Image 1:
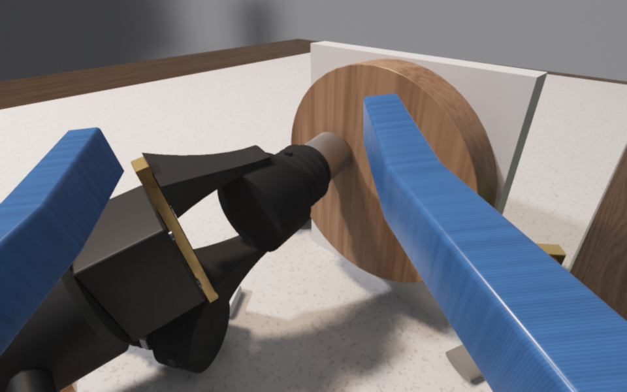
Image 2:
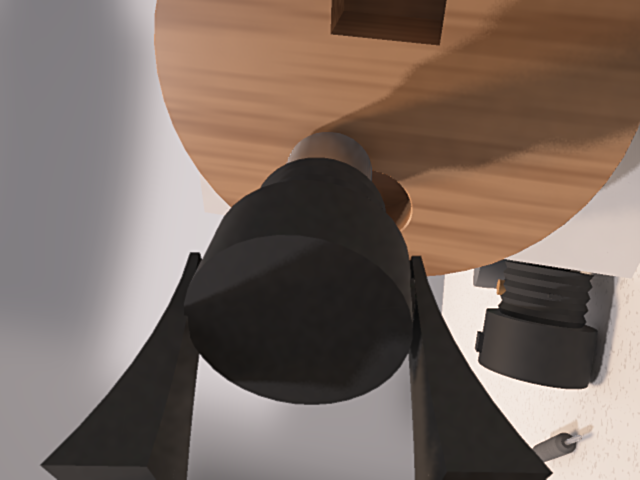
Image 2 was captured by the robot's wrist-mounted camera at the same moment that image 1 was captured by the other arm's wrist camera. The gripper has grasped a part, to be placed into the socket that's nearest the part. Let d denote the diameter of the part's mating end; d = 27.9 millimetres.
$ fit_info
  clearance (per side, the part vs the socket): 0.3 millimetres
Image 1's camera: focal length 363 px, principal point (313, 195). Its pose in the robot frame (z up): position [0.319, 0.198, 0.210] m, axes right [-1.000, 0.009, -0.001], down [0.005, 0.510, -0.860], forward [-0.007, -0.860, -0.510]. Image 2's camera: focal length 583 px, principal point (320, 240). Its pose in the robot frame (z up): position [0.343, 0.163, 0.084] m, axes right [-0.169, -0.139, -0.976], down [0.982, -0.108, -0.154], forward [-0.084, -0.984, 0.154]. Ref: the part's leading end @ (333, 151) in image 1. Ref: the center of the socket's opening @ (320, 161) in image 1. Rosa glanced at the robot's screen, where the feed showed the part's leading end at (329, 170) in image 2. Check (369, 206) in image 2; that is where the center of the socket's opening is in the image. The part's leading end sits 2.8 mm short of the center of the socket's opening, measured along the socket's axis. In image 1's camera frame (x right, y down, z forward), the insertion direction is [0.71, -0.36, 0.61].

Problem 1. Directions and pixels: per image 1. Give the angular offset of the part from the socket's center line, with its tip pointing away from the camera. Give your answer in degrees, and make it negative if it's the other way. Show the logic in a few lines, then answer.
Tip at (333, 151)
50 mm back along its center line: (283, 187)
If it were straight, that would be at (274, 175)
The difference has a component of 2.6 px towards the camera
At about 0.96 px/mm, that's 2.6 / 0.96 = 2.7 mm
Its rear end leans asin(2.7 / 50) = 3° that way, so its tip points away from the camera
So: +3
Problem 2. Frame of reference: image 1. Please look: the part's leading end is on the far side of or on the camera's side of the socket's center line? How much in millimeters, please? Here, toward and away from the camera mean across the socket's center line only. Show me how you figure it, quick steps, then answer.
Image 1: tip at (333, 151), socket at (320, 161)
Image 2: tip at (329, 170), socket at (369, 206)
Let g be the gap along the axis, d the offset away from image 1's camera, and s the offset downward in image 1
s ≈ -3.4 mm
In image 1 it looks -10.5 mm out along the axis: 0.76 g + 0.65 d + 0.01 s = -10.5
In image 2 it looks -15.5 mm across the axis (right is positive): 0.66 d + 0.75 s = -15.5
Solving: g = 3.0 mm, d = -19.6 mm
So: Camera's side, 19.6 mm
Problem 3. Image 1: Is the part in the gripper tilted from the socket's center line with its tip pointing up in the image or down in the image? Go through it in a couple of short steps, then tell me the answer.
Tip at (333, 151)
50 mm back along its center line: (283, 187)
If it were straight, that would be at (274, 175)
The difference has a component of 14.8 px down in the image
At about 1.75 px/mm, that's 14.8 / 1.75 = 8.5 mm
Its rear end leans asin(8.5 / 50) = 10° that way, so its tip points up in the image
So: Up
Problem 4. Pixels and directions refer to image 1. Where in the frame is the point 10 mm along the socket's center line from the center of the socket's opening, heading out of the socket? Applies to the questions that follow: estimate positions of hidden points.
(310, 166)
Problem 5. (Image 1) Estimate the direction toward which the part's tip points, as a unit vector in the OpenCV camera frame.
[0.60, -0.50, 0.62]
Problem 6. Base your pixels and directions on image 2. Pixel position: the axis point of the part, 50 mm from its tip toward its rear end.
(311, 255)
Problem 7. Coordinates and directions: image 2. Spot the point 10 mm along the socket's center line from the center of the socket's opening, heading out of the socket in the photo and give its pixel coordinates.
(364, 224)
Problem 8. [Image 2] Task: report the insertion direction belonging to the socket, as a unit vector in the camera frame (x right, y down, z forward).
[0.22, -0.63, 0.75]
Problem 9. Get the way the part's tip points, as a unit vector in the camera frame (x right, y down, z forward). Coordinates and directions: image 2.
[0.10, -0.53, 0.84]
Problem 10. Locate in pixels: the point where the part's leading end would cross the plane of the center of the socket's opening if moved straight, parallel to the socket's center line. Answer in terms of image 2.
(331, 166)
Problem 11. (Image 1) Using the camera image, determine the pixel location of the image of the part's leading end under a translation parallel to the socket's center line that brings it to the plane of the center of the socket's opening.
(335, 149)
